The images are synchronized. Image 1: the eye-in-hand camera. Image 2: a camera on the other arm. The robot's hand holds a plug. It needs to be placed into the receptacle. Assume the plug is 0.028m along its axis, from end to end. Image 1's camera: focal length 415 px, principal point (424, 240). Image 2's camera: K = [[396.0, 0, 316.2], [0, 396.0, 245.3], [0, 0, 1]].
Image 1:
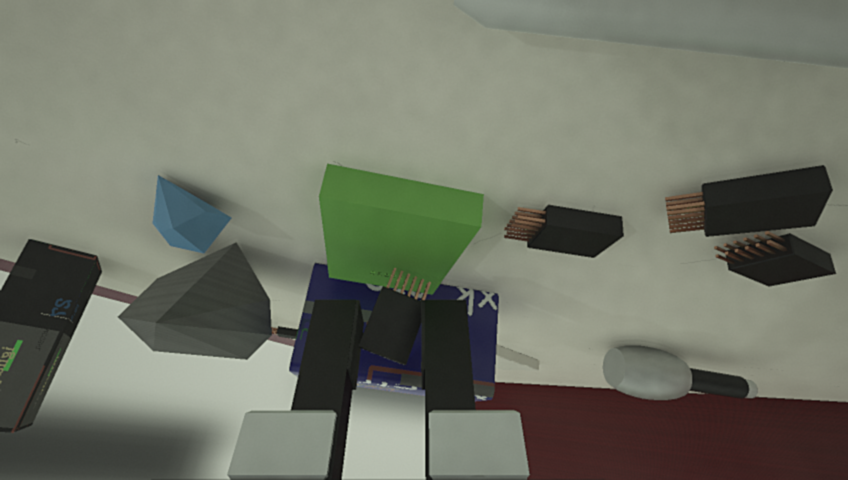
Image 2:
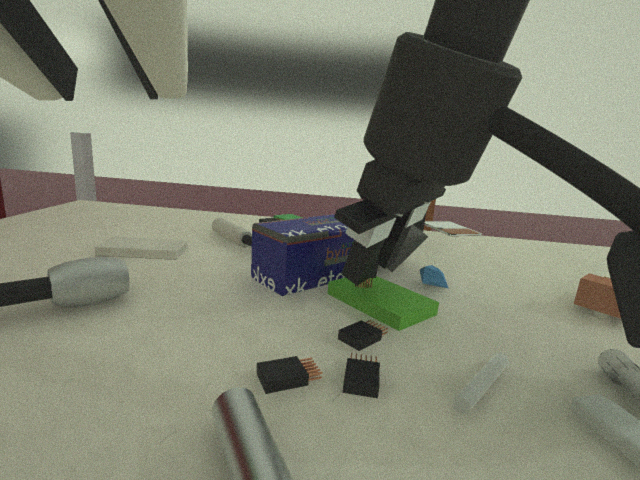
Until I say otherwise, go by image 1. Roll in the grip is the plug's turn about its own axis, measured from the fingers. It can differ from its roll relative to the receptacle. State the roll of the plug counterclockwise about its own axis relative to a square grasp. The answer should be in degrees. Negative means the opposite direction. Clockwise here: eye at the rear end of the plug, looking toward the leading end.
-11
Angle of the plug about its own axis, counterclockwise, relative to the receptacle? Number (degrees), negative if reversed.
-2
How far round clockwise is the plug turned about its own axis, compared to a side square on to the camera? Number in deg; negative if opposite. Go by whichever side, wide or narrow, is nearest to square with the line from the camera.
+5
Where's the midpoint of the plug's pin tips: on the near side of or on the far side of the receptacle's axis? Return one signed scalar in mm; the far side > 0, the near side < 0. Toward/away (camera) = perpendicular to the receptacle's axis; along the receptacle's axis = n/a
-9
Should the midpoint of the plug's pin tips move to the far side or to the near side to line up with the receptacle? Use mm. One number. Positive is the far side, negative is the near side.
+9
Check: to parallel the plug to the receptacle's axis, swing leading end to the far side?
Yes
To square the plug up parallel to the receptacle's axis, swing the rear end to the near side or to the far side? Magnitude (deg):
5° to the near side
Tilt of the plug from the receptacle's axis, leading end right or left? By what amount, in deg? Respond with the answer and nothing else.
13° right
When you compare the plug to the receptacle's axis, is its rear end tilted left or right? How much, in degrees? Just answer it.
13° left
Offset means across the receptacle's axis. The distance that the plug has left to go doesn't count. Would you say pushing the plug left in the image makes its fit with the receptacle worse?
No
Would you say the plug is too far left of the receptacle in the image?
No
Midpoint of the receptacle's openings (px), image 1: (390, 275)
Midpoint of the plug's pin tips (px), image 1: (412, 275)
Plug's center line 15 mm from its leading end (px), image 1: (396, 317)
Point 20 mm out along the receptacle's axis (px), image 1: (381, 330)
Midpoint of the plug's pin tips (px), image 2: (363, 287)
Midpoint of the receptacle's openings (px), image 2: (360, 283)
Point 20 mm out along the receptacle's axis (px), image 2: (363, 257)
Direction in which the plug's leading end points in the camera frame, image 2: [-0.16, 0.99, 0.06]
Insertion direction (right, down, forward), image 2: [-0.07, 0.96, 0.28]
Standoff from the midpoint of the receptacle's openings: 2 mm
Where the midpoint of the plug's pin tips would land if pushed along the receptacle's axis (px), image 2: (363, 289)
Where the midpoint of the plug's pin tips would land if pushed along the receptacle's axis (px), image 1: (412, 271)
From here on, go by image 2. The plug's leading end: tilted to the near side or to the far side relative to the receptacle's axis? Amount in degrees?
13° to the near side
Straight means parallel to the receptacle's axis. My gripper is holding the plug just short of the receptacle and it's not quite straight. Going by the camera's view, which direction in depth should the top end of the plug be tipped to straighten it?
Toward the camera
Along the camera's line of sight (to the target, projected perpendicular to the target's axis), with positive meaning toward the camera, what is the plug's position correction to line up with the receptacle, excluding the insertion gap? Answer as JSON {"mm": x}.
{"mm": -11}
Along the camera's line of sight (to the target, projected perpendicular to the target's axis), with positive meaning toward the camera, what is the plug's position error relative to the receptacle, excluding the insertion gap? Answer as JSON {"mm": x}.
{"mm": 11}
